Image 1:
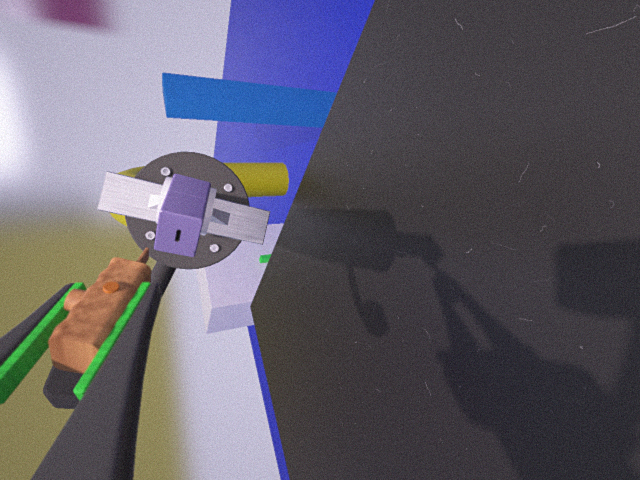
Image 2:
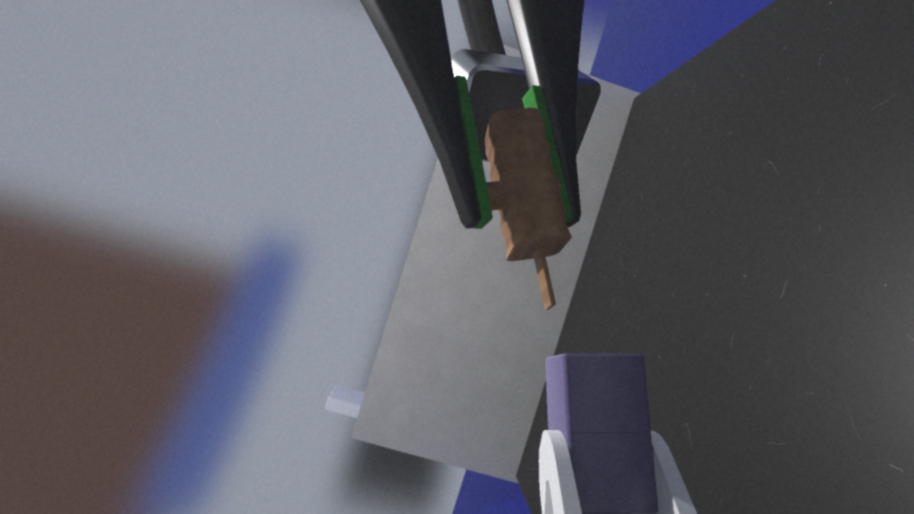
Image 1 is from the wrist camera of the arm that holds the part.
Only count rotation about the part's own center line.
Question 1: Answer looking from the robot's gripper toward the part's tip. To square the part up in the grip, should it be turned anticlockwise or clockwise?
anticlockwise

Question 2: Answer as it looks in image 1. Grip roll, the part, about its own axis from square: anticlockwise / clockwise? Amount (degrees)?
18° clockwise

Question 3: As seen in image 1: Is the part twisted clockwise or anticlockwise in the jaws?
clockwise

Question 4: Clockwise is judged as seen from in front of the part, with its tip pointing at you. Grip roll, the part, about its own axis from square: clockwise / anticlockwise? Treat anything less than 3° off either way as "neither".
anticlockwise
